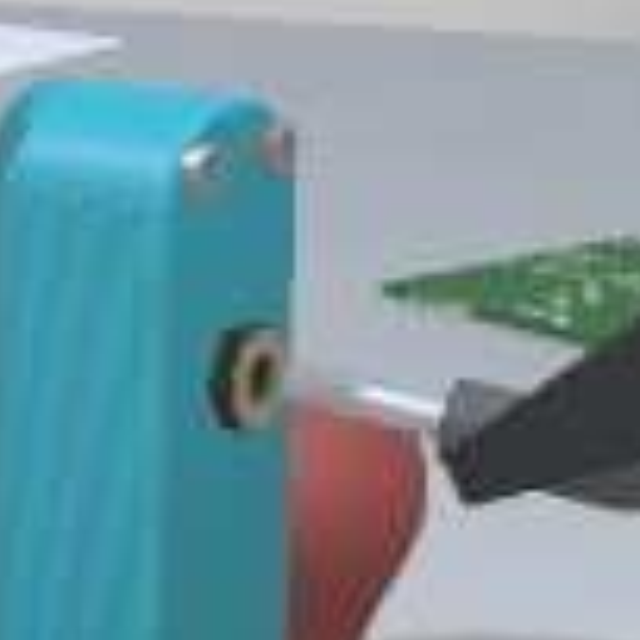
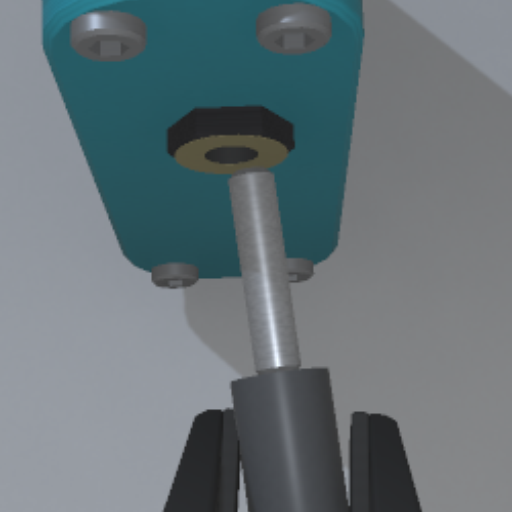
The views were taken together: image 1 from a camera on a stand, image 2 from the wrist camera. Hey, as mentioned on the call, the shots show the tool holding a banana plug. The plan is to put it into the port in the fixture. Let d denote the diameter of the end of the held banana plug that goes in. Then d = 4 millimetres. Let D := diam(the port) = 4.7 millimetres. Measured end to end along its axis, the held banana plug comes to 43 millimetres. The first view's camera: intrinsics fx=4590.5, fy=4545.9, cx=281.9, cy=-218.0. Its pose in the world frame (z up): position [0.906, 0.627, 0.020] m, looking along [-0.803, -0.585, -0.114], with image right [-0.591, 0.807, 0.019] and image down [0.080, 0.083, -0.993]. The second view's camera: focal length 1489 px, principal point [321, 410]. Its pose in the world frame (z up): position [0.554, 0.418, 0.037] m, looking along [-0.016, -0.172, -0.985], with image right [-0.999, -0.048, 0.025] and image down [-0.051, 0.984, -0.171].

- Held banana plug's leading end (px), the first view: [282, 377]
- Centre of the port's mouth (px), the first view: [260, 378]
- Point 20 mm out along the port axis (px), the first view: [445, 408]
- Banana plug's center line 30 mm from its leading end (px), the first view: [573, 452]
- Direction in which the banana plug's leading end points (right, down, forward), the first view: [-0.90, -0.18, 0.40]
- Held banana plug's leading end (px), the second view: [250, 170]
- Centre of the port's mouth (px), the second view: [231, 154]
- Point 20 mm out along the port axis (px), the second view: [241, 380]
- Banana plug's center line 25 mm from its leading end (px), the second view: [290, 456]
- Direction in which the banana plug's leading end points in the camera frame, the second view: [-0.14, -0.99, 0.05]
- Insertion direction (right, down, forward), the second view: [-0.05, -0.98, 0.17]
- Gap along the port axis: 1.5 mm
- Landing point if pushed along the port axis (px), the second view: [249, 154]
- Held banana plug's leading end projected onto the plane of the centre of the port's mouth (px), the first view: [268, 375]

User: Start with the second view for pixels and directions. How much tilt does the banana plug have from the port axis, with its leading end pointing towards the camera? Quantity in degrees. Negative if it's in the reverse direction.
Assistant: 7

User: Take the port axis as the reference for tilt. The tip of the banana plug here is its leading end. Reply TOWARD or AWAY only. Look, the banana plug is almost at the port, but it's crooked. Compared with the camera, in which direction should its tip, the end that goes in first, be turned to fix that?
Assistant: AWAY

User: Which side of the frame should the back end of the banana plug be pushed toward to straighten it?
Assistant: Left

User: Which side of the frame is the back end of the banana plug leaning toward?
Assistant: Right

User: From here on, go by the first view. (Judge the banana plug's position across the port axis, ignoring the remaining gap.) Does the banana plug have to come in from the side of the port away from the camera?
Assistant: Yes
